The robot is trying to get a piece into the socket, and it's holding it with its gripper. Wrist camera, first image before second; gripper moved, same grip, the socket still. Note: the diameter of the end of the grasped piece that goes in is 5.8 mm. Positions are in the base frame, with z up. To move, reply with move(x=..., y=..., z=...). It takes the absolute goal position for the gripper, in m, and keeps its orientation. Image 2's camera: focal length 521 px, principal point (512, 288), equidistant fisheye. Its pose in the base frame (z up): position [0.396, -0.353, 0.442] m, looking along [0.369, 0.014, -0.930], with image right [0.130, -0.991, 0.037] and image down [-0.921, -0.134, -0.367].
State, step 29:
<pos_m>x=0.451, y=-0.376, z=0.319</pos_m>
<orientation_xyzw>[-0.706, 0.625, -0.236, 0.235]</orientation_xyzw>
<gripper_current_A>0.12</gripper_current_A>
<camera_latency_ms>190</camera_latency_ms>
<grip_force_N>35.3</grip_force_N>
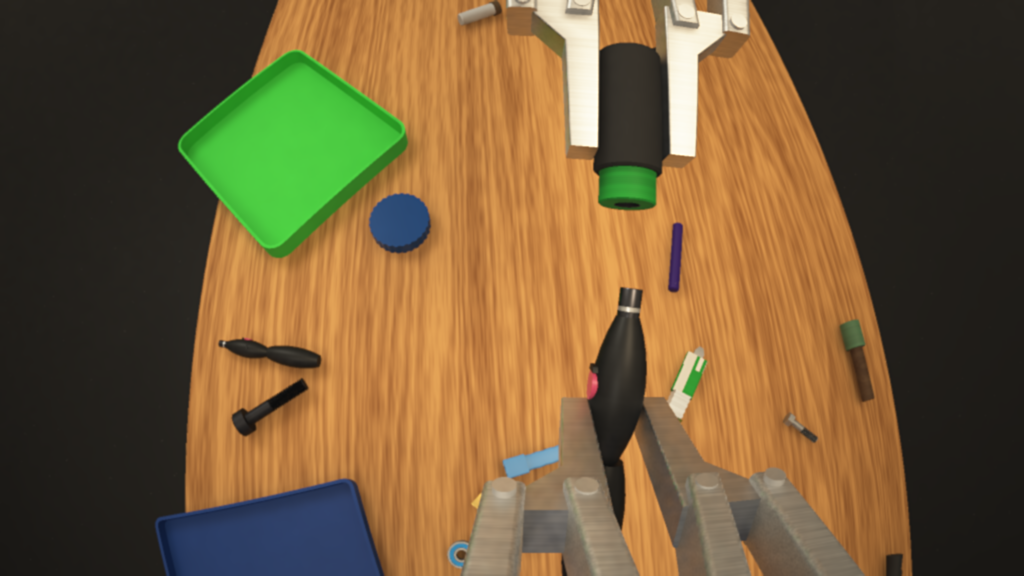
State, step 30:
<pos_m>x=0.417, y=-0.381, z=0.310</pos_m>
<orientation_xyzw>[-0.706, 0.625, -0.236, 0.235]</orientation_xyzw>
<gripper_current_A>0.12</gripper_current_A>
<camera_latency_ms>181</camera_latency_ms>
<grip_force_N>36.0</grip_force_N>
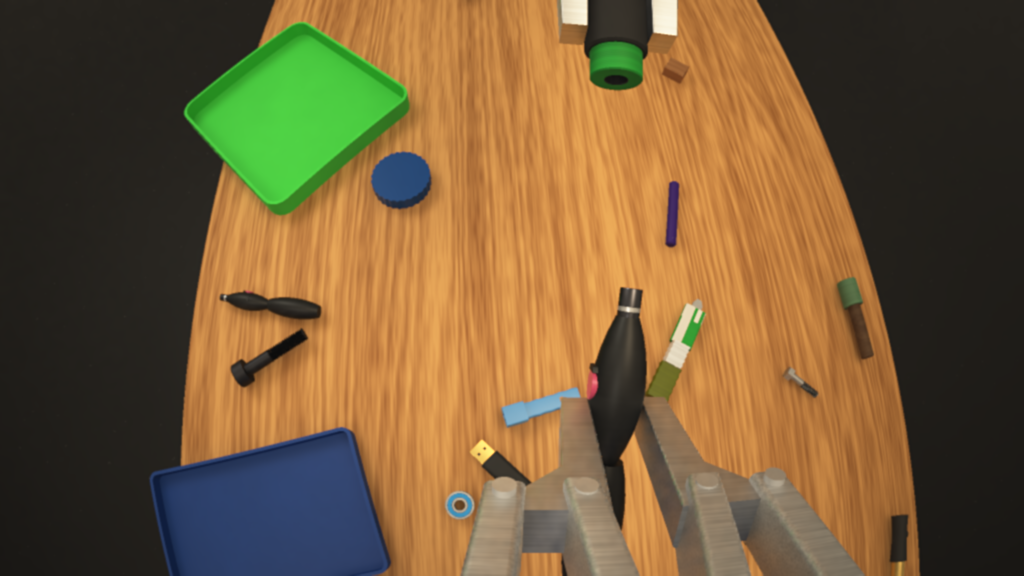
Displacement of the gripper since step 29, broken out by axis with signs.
x=-0.034, y=-0.005, z=-0.009
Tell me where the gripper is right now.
x=0.417, y=-0.381, z=0.310
